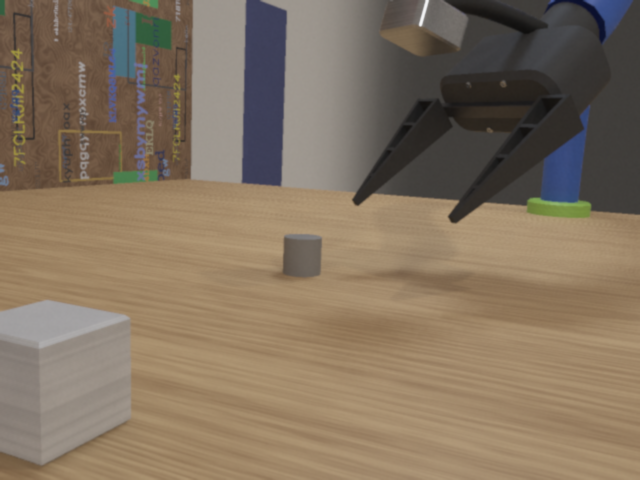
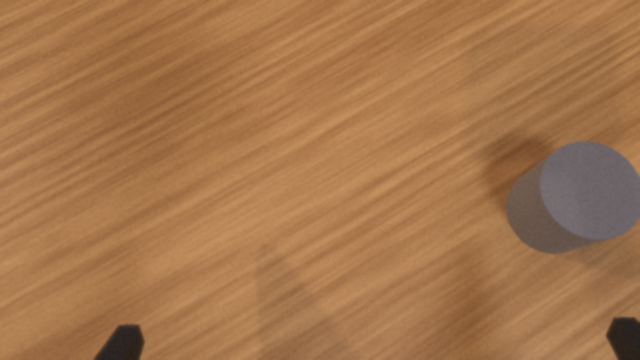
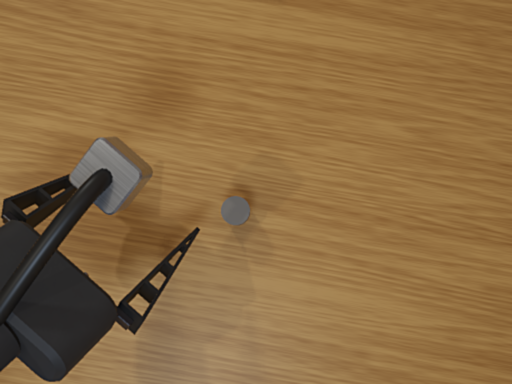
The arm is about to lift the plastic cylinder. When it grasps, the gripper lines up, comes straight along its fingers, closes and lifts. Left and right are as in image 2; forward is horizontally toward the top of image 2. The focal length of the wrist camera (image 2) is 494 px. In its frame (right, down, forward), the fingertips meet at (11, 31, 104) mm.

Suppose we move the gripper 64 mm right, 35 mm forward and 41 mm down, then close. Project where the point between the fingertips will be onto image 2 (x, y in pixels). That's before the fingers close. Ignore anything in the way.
(565, 208)

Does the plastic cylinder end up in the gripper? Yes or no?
Yes
